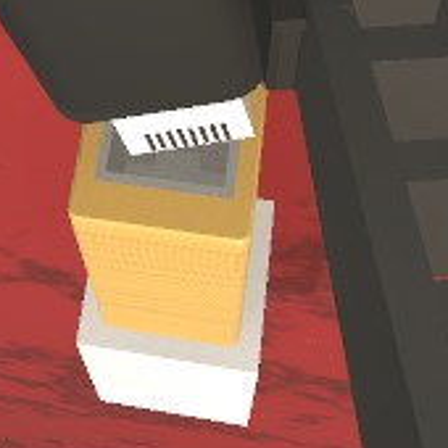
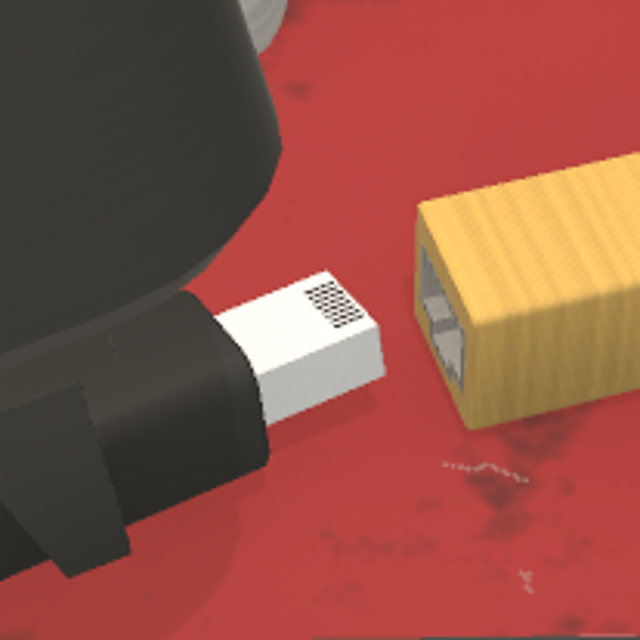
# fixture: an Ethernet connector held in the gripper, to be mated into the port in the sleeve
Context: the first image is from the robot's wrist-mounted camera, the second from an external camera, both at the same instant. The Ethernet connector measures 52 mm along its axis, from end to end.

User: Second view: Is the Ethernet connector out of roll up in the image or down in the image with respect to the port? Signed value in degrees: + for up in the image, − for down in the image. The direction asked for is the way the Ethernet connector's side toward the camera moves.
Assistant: +13
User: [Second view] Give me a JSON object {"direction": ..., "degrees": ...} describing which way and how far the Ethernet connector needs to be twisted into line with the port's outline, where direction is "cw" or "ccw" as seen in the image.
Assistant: {"direction": "cw", "degrees": 13}
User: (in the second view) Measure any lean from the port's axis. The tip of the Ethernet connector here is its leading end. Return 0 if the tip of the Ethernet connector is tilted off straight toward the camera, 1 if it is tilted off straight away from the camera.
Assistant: 1
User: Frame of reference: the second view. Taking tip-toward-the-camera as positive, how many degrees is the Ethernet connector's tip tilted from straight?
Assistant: -6 degrees
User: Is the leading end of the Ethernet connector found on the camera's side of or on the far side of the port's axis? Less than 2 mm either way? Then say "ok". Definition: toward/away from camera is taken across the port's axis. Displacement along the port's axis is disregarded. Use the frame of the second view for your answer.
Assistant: ok
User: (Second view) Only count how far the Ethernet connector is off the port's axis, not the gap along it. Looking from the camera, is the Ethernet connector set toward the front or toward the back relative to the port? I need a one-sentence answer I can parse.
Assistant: It is set toward the back.
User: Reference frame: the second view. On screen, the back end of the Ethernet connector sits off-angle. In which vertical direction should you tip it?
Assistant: Up
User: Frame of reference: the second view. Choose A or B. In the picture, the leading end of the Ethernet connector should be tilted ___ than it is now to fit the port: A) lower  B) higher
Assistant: A
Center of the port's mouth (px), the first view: [169, 147]
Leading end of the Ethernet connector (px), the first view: [189, 115]
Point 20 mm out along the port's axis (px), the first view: [163, 60]
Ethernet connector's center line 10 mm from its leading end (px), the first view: [167, 65]
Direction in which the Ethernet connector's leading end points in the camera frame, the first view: [0.28, 0.53, 0.80]
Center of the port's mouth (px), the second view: [442, 317]
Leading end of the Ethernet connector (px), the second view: [356, 321]
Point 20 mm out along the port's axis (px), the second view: [259, 361]
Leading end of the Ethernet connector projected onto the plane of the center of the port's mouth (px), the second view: [435, 303]
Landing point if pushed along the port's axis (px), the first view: [190, 149]
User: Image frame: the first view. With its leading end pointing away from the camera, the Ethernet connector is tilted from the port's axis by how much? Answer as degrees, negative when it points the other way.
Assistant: -3
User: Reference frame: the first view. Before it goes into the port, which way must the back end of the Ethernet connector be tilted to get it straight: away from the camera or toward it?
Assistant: The back end must be tilted 3° toward the camera.
